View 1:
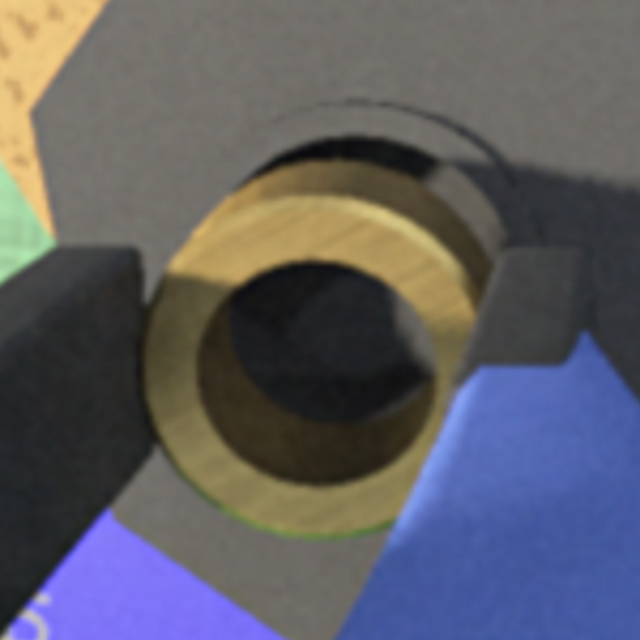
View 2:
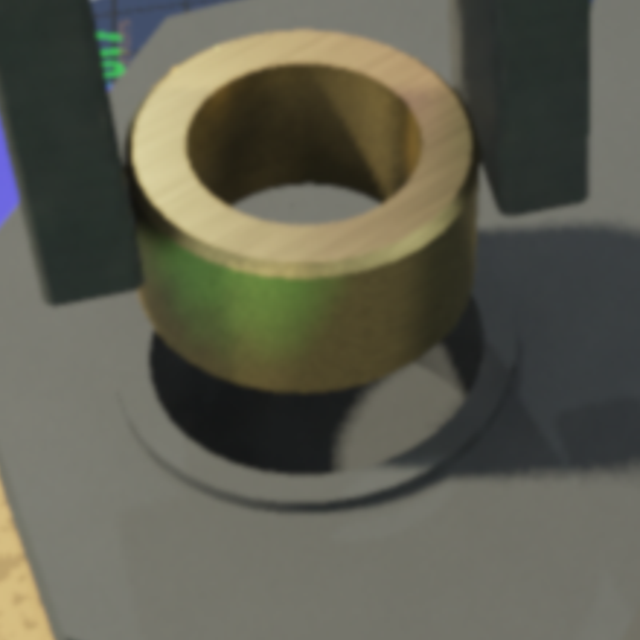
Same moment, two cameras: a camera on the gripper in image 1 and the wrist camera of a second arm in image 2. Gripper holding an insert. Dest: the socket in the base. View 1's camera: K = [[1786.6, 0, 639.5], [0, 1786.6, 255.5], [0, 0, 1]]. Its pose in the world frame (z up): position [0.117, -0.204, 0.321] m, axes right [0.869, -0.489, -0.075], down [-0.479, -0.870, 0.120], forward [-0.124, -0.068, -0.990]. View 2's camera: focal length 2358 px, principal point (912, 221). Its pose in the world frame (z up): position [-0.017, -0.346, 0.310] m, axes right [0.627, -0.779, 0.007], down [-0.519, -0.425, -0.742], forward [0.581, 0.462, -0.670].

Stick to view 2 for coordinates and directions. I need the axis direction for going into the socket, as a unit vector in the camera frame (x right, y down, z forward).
[-0.11, 0.68, 0.72]
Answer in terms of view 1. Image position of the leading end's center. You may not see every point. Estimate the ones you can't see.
(339, 322)
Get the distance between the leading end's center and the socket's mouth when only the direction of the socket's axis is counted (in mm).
11 mm
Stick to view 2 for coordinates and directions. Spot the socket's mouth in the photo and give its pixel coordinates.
(318, 344)
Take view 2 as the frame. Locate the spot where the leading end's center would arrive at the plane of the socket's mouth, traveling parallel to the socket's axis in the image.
(317, 344)
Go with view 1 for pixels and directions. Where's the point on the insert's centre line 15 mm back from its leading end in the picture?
(318, 372)
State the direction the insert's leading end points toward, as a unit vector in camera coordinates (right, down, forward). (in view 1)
[-0.05, -0.24, 0.97]
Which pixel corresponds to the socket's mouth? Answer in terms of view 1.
(361, 291)
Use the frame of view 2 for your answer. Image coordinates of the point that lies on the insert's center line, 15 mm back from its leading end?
(305, 146)
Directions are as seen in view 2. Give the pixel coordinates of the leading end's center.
(307, 263)
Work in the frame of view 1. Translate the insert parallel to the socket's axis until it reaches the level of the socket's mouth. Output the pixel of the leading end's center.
(359, 291)
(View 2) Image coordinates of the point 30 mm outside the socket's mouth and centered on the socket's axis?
(292, 116)
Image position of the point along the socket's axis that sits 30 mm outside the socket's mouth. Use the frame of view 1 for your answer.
(300, 384)
